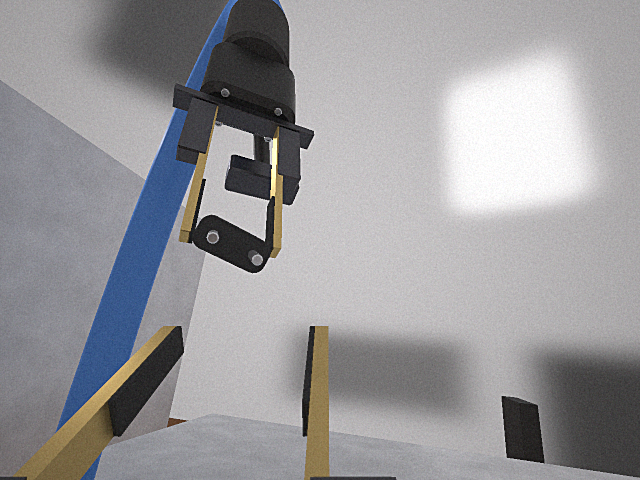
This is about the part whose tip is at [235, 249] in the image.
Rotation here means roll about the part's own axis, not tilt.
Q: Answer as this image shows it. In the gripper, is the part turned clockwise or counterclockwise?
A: Clockwise
